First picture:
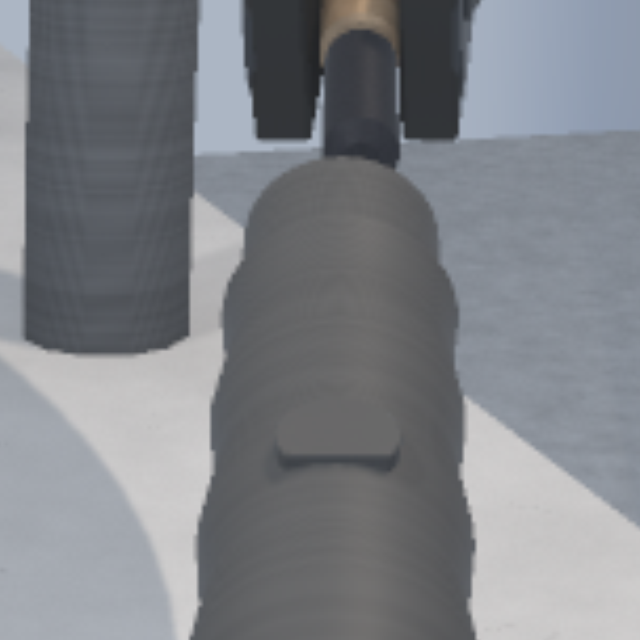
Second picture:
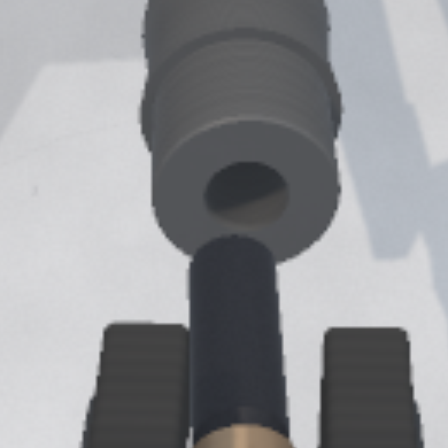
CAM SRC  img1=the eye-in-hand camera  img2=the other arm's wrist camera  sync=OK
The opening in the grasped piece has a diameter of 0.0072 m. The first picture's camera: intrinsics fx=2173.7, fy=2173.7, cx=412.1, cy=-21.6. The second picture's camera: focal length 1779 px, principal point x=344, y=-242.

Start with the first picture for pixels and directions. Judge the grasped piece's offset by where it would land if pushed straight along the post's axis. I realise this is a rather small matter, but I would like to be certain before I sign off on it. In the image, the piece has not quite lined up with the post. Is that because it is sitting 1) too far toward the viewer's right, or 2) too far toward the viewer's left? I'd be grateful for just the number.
2
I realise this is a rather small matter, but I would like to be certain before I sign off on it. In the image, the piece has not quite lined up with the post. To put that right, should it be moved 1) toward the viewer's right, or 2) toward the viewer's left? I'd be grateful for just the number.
1
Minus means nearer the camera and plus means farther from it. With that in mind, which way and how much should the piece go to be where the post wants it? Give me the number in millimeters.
-2 mm
